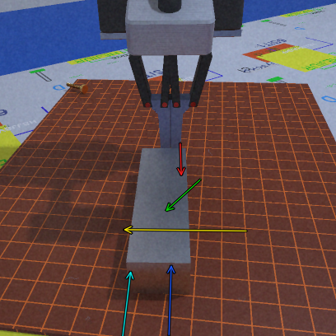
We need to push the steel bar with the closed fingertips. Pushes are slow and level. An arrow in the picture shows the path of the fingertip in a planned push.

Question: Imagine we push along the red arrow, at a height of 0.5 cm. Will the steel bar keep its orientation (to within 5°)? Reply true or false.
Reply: true
